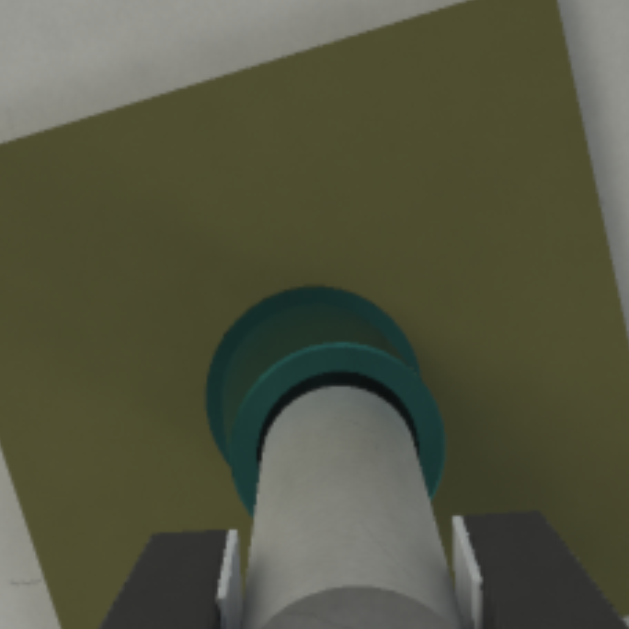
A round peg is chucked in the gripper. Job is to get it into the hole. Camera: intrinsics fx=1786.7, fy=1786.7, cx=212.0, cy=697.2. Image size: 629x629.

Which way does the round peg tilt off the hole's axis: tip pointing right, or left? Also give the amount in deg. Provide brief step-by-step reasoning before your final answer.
Tip at (338, 462)
50 mm back along its center line: (347, 589)
If it were straight, that would be at (392, 588)
The difference has a component of 44.8 px left
At about 12.39 px/mm, that's 44.8 / 12.39 = 3.6 mm
Its tail end leans asin(3.6 / 50) = 4° that way, so its tip points right
So: right, 4°
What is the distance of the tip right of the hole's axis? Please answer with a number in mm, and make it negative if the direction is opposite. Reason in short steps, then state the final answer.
Tip at (338, 462), hole at (338, 452)
Gap along the axis ≈ 1.6 mm
Pushed straight in, it lands at (337, 459)
Its miss has a component of 0.5 px left
Scale that way ≈ 9.27 px/mm
Offset = 0.5 / 9.27 = 0.1 mm
So: -0.1
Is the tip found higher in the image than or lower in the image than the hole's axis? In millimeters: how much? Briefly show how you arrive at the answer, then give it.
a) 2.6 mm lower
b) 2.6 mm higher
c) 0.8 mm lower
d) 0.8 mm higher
Tip at (338, 462), hole at (338, 452)
Gap along the axis ≈ 1.6 mm
Pushed straight in, it lands at (337, 459)
Its miss has a component of 7.1 px down in the image
Scale that way ≈ 9.19 px/mm
Offset = 7.1 / 9.19 = 0.8 mm
So: c
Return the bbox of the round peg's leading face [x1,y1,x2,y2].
[262, 386, 415, 536]
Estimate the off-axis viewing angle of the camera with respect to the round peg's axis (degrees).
12°
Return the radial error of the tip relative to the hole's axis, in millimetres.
0.8 mm
